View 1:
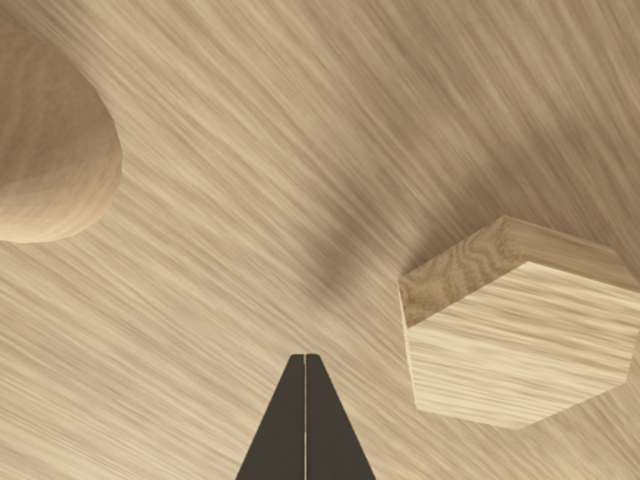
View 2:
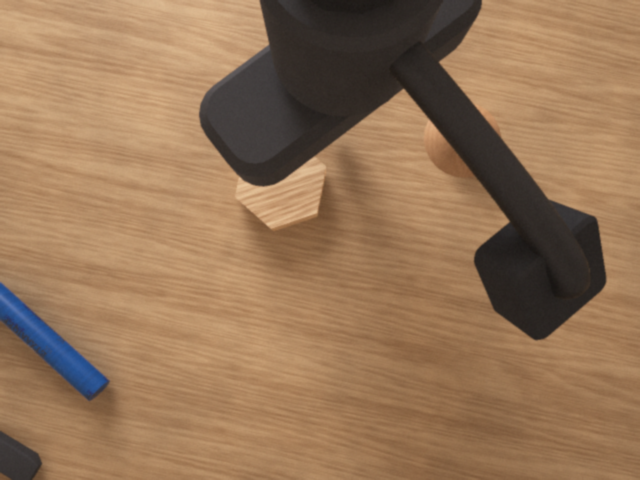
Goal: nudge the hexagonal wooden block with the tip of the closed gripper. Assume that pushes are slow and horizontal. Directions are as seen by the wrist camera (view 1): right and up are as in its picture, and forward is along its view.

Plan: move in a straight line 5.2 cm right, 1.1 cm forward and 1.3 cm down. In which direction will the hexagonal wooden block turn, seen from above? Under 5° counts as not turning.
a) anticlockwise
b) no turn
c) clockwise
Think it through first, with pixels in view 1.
The push goes from (305, 358) to (486, 394).
In view 1, it goes mostly right.
The center of mass is at (511, 331).
The push's line passes below the center of mass.
Pushing right, below the center of mass, turns it counterclockwise.
Answer: a
